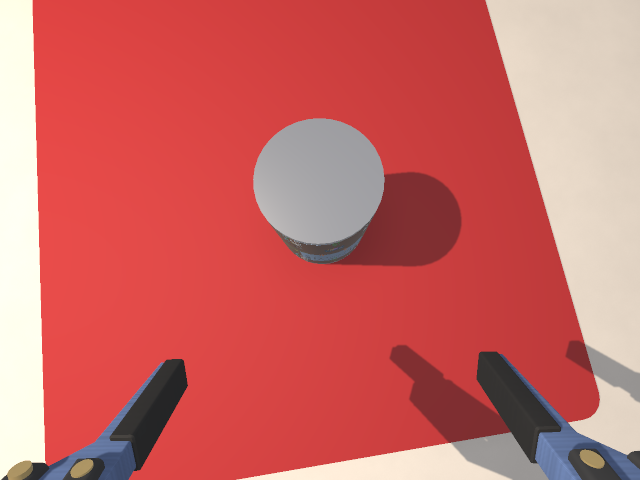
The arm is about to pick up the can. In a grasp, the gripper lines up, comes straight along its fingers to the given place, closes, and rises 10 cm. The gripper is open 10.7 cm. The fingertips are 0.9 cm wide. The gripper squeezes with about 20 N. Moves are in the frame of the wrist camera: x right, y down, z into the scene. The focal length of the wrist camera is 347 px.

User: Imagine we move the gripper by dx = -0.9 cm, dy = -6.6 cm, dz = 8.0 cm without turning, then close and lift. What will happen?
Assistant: It's held firmly, and lifts cleanly.
